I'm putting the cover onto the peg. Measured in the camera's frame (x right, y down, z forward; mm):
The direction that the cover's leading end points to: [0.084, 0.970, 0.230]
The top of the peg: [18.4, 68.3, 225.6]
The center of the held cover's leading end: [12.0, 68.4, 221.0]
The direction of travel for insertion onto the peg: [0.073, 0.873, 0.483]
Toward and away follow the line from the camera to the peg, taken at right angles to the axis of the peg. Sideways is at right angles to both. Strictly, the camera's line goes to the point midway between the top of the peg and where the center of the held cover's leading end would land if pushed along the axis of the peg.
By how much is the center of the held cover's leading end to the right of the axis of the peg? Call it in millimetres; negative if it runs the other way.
-6.2
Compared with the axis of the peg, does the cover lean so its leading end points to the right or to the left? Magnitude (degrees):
1° right
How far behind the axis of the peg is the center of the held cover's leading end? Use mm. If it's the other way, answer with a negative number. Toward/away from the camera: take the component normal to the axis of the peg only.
-4.2
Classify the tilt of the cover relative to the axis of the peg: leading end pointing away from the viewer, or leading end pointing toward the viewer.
toward
